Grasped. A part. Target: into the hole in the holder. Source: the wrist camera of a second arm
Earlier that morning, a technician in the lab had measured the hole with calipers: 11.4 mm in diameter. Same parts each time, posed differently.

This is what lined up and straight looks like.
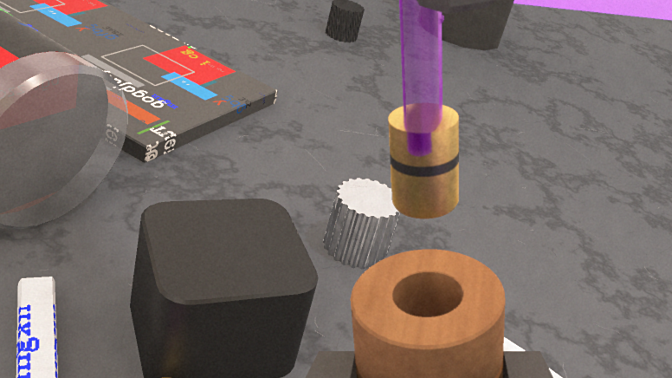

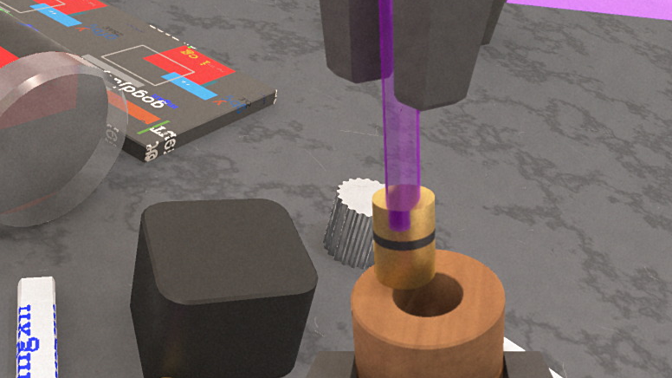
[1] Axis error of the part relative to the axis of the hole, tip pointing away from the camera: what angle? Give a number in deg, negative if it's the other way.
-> -6.4
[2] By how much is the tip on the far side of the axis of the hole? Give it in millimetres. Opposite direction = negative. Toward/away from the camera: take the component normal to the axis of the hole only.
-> 4.2
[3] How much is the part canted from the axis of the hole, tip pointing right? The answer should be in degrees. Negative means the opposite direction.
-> -0.7

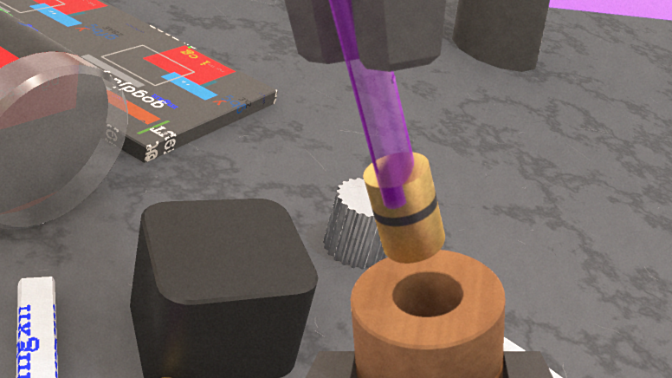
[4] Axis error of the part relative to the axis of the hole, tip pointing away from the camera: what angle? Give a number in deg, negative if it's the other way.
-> 1.1
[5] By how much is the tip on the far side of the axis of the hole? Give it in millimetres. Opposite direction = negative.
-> 1.9
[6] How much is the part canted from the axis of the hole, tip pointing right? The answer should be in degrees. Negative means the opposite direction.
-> 10.0
